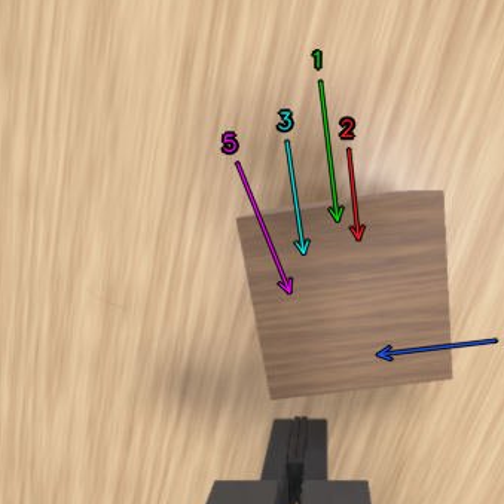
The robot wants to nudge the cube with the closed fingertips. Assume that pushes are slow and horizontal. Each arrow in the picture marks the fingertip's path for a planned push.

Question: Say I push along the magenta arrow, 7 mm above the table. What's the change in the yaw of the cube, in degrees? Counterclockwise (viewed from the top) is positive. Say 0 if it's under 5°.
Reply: 41
